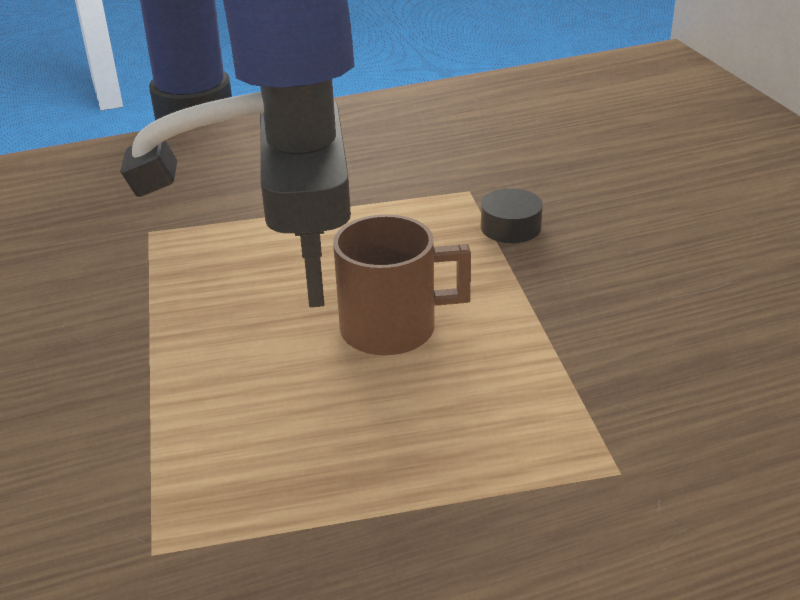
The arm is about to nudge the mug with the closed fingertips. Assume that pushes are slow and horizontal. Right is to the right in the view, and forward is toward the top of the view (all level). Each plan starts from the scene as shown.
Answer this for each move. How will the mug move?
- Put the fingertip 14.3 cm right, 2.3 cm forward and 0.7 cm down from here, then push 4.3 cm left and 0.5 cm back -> It slides along with almost no turn.
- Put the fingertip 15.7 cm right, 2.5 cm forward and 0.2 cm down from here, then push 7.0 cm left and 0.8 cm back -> It slides along with almost no turn.
